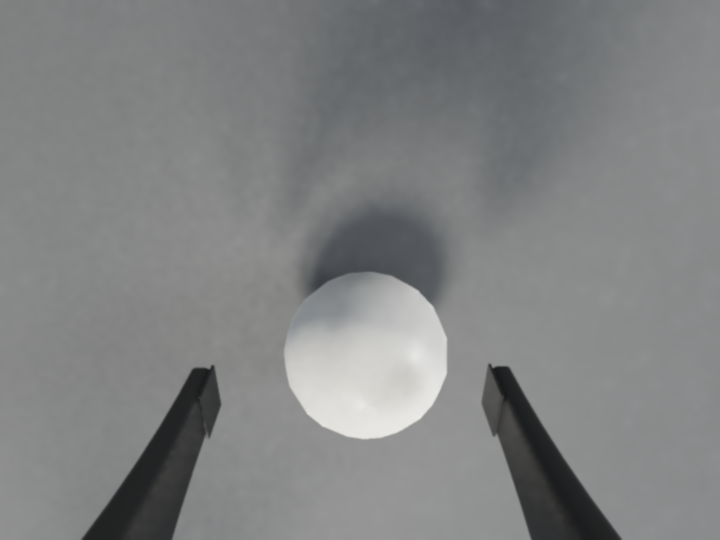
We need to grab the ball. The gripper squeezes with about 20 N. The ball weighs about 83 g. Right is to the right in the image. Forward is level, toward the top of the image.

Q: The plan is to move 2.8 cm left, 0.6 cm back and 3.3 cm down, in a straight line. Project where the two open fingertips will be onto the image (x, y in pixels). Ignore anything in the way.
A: [169, 338] and [388, 337]

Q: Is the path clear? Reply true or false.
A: false

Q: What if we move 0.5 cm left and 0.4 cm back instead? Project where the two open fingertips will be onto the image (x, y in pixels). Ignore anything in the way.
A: [205, 395] and [468, 393]

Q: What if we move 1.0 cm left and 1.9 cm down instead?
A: [202, 348] and [441, 347]

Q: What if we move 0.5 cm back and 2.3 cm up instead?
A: [199, 456] and [503, 454]

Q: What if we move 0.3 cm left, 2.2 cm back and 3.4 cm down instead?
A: [239, 370] and [447, 369]
